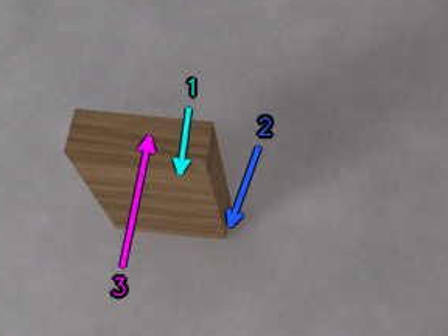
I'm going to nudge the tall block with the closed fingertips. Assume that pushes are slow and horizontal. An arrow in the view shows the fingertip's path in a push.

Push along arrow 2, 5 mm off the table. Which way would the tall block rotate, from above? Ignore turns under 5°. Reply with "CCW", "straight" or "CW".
CW
